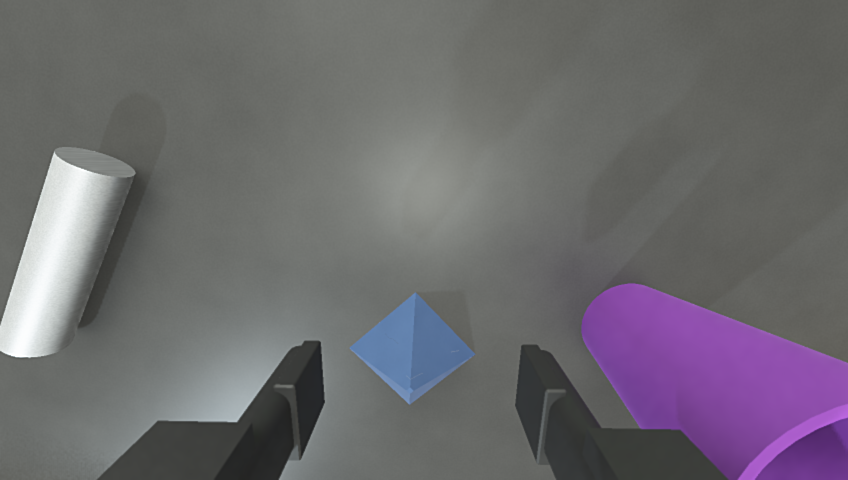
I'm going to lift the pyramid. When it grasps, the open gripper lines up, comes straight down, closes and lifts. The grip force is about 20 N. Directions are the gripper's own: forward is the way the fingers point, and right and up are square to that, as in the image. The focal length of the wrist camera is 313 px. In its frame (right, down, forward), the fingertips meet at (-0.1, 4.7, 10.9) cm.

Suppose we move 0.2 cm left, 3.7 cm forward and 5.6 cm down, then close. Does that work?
No.
